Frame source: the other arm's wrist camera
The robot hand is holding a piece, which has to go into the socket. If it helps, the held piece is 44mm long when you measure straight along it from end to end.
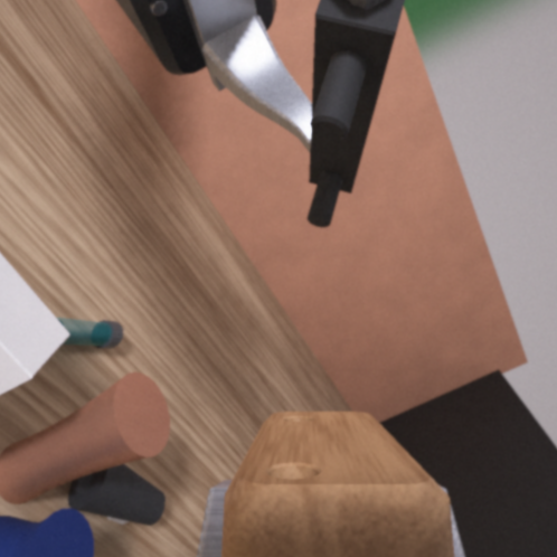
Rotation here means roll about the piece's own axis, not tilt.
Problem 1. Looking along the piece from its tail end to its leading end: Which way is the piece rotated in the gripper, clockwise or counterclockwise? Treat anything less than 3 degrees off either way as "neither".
neither

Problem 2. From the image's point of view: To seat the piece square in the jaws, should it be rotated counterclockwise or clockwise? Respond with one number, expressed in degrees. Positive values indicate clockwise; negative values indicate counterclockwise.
0

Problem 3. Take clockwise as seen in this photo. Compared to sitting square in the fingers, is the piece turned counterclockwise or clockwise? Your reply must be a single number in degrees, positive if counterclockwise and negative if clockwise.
0
